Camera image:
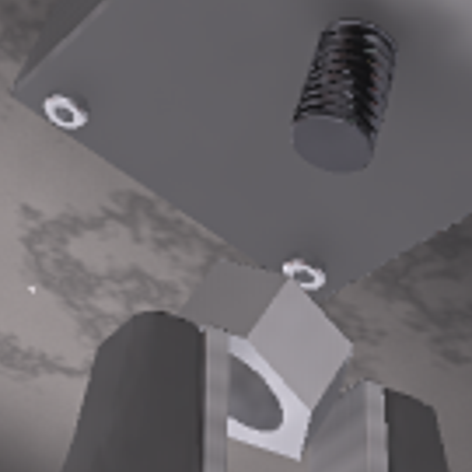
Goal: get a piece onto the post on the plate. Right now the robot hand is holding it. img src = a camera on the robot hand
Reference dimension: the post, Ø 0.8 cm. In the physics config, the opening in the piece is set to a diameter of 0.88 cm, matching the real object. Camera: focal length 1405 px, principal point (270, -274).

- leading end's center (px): (281, 323)
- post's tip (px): (330, 146)
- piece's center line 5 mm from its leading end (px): (248, 371)
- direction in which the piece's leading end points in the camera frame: [0.53, -0.46, 0.71]
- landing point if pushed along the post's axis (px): (326, 170)

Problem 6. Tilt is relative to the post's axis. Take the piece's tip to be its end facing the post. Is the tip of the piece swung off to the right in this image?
Yes.

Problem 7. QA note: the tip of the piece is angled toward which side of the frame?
Right

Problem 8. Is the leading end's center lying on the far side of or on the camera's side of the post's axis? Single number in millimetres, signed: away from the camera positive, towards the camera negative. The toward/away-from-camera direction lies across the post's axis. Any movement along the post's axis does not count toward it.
+4

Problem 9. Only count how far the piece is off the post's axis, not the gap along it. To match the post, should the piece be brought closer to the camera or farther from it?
Closer
